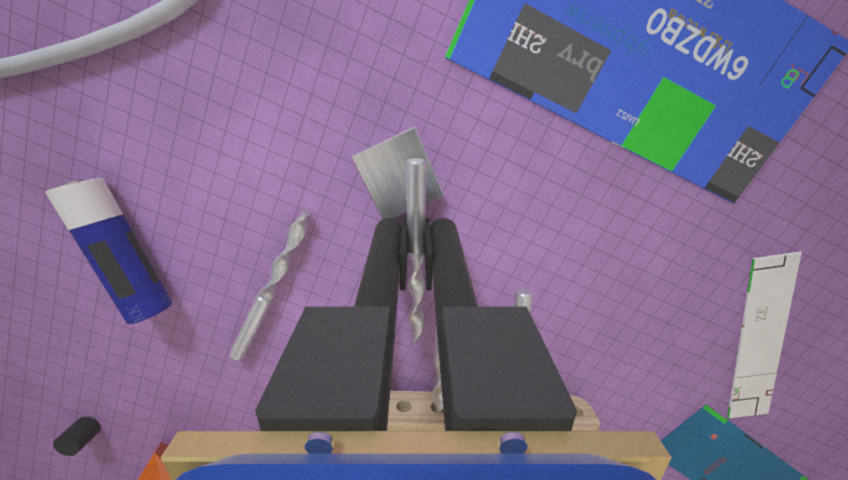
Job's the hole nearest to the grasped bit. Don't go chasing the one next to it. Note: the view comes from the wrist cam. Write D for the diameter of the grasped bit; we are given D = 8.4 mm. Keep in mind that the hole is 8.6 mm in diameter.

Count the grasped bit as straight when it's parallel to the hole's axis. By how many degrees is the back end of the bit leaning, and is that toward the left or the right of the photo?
2°, toward the left.
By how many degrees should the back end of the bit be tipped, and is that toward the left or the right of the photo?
2°, toward the right.
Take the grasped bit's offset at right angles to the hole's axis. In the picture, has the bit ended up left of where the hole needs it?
No
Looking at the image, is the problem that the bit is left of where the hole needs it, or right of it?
It's right of it.
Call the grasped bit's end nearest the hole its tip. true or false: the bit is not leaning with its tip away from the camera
false
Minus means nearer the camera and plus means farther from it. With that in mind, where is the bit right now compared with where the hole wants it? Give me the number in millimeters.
+9.5 mm
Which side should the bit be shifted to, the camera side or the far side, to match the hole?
The camera side, 9.5 mm.
